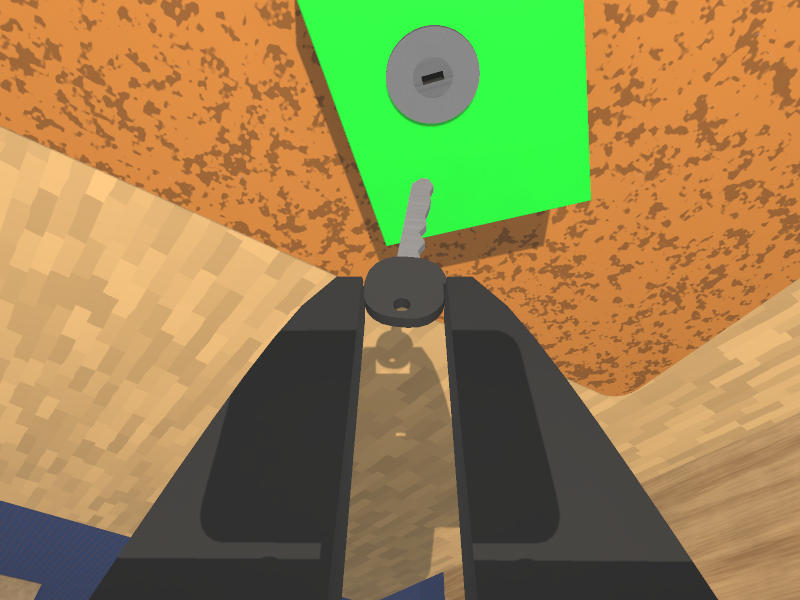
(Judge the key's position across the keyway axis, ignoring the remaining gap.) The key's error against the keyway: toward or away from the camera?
Away
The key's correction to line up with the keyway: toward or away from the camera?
Toward
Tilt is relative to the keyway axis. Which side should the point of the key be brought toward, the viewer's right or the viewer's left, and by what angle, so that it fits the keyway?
The viewer's left, 8°
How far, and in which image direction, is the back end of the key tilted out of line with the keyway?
8° to the left
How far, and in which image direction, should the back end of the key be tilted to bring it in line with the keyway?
8° to the right
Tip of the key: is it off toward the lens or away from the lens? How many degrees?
Toward the lens, 7°
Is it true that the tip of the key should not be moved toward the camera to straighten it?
Yes
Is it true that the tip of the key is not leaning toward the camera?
No
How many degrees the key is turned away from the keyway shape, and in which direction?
15° clockwise
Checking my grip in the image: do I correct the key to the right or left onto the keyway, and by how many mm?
Right, 5.0 mm
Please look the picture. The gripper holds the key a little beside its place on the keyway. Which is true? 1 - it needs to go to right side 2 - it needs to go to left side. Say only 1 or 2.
1
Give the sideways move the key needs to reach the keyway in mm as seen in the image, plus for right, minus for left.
+5.0 mm
